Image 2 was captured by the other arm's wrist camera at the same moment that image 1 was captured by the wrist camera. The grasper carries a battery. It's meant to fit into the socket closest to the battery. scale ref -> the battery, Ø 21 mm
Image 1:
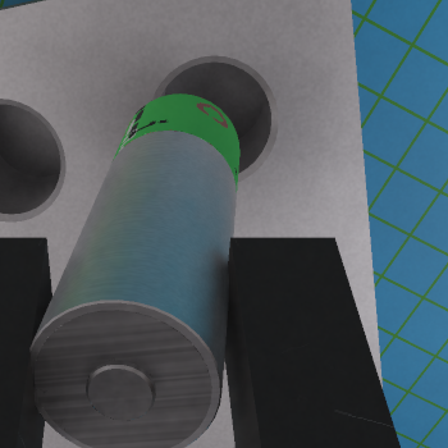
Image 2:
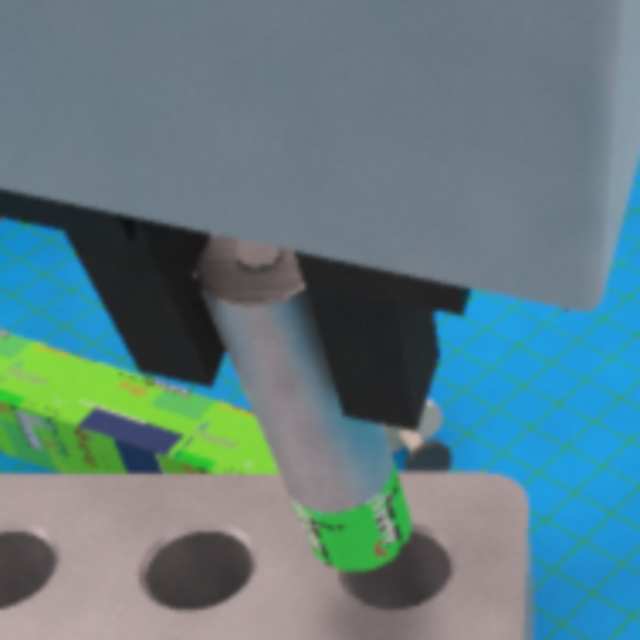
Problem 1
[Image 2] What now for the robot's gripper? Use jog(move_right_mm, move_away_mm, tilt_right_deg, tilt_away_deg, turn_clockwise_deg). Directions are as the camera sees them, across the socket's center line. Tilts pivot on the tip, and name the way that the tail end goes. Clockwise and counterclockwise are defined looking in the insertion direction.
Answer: jog(5.9, 0.0, 5, 6, 0)

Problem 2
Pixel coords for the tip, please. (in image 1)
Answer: [180, 151]

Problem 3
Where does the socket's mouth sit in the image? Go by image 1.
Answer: [212, 124]

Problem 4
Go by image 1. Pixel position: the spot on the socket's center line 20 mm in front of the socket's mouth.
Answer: [210, 148]

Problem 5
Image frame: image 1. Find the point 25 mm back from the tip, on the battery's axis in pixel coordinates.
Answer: [166, 209]

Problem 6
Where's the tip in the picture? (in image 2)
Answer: [360, 529]

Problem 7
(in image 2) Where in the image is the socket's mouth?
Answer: [397, 565]

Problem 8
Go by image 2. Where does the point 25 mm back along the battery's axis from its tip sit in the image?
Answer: [330, 448]

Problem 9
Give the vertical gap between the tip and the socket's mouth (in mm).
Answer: 12.3 mm

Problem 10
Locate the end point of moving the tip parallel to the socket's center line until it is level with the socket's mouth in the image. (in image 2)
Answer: [369, 570]

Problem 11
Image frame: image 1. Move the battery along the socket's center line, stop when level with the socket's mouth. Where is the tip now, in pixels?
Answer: [184, 136]
